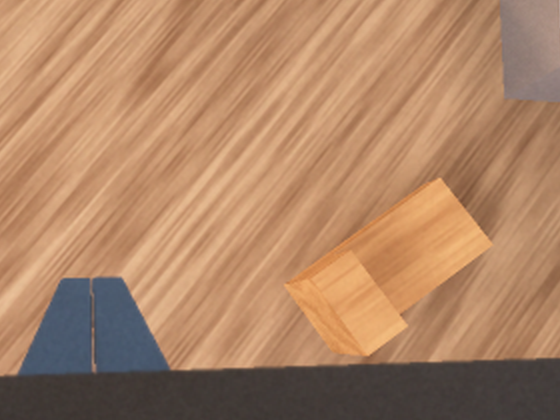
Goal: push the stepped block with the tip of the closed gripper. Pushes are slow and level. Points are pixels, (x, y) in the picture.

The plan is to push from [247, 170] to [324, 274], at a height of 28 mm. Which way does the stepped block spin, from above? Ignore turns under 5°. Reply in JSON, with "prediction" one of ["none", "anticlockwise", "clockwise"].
{"prediction": "anticlockwise"}
